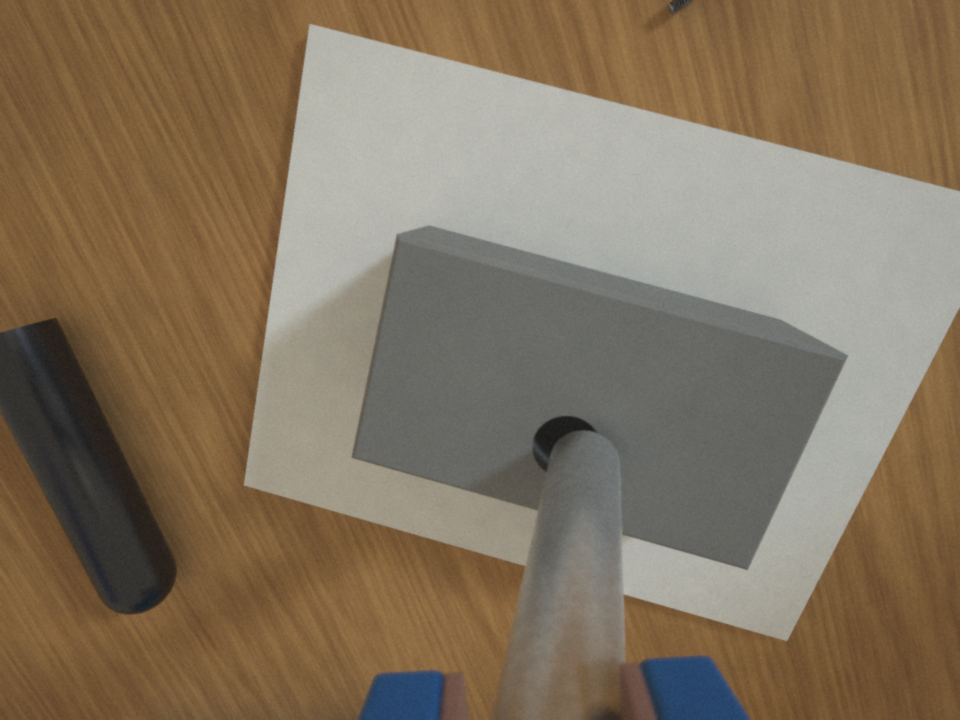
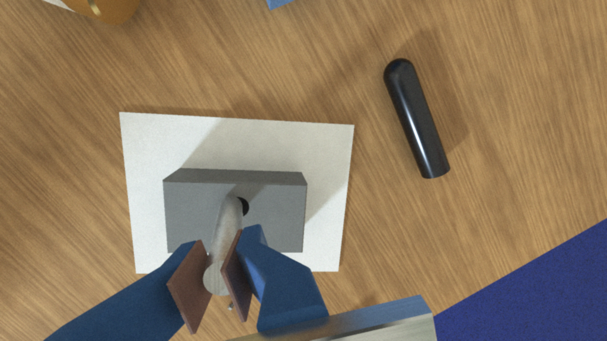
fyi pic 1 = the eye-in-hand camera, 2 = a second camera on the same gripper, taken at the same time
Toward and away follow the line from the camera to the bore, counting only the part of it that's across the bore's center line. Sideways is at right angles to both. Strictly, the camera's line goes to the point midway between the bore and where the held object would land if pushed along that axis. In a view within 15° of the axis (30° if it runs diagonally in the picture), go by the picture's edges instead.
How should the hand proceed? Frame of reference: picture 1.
Swing the grasped shaft's back end 6.2° to the right, pivoting on its tip. Shift the grasped shaft 3.7 mm to the left and 2.8 mm toward the viewer. Then guide it straight in.
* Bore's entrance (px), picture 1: (566, 447)
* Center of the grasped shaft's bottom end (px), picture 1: (584, 462)
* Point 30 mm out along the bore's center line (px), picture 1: (572, 518)
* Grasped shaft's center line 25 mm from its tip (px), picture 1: (578, 523)
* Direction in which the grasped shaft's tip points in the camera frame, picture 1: [0.22, -0.28, 0.93]
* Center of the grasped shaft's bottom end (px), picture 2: (231, 206)
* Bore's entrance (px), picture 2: (238, 207)
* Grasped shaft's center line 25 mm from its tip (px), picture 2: (229, 220)
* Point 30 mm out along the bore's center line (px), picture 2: (232, 225)
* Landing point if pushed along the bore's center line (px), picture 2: (231, 205)
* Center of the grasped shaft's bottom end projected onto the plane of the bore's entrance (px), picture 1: (583, 457)

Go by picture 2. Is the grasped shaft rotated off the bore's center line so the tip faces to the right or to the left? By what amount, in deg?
5.0° left

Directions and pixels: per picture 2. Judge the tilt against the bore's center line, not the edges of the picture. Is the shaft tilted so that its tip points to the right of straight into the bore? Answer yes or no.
no
